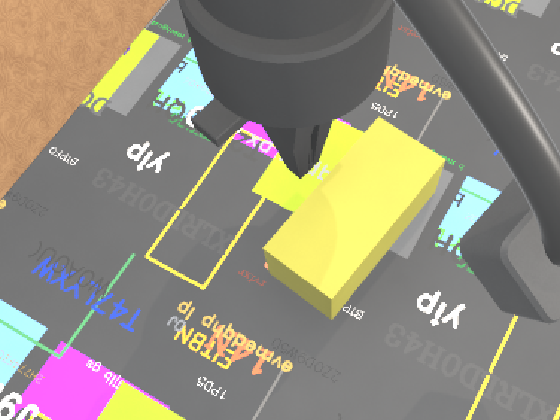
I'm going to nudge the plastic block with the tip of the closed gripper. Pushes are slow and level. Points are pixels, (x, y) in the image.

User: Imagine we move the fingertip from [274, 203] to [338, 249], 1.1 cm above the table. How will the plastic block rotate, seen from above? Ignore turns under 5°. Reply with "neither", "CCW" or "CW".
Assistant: CCW
